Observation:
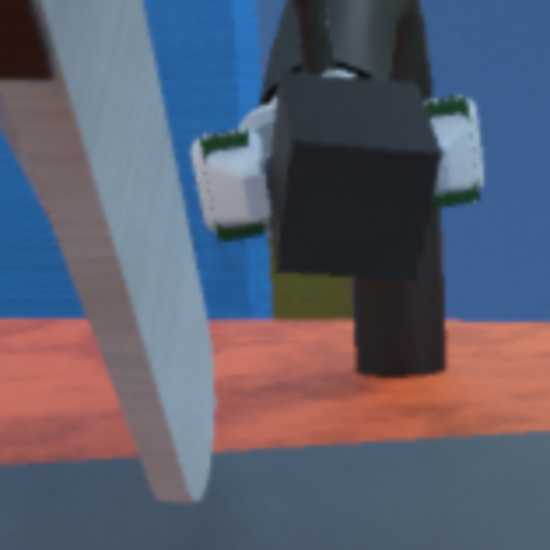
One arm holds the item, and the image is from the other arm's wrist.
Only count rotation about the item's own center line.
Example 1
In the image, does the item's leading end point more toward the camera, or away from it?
toward
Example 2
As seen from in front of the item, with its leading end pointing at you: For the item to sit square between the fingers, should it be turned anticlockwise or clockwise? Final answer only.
anticlockwise
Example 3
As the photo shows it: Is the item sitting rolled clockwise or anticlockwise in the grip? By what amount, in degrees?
15° clockwise
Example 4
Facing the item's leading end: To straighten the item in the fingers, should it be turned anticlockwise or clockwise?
anticlockwise
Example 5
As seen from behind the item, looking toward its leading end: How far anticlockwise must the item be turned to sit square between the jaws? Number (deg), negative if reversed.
-15
